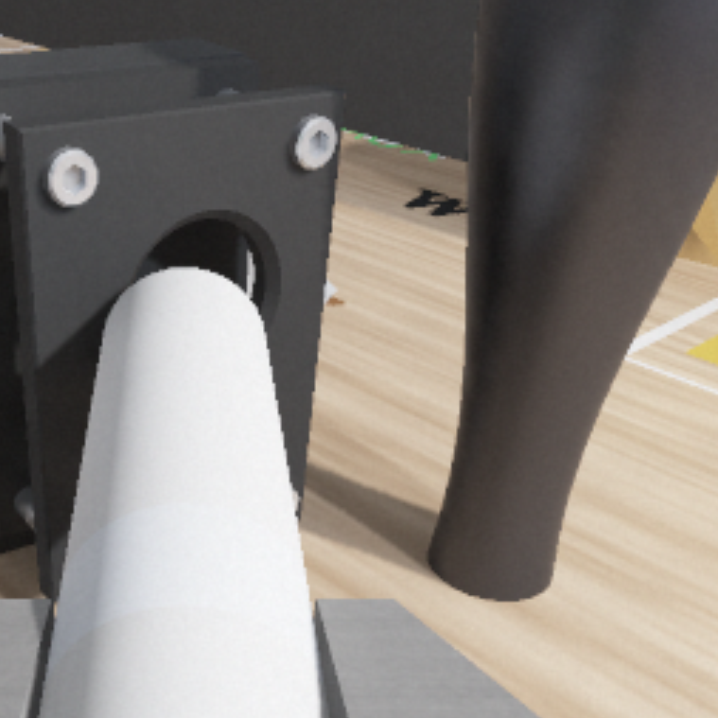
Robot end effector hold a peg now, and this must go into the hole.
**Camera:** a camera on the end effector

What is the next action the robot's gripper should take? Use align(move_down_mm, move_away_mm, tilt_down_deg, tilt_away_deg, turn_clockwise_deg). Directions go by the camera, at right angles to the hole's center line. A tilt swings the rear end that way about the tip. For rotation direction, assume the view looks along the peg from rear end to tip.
align(-5.4, 3.1, -17, 26, 0)
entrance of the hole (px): (204, 304)
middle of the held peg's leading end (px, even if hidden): (184, 341)
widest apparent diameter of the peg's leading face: 129 px
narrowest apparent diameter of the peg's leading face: 121 px
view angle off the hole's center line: 39 degrees
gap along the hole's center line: 0.004 m
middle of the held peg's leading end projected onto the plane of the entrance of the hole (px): (166, 329)
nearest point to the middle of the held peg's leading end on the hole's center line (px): (222, 316)
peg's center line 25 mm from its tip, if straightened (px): (299, 424)
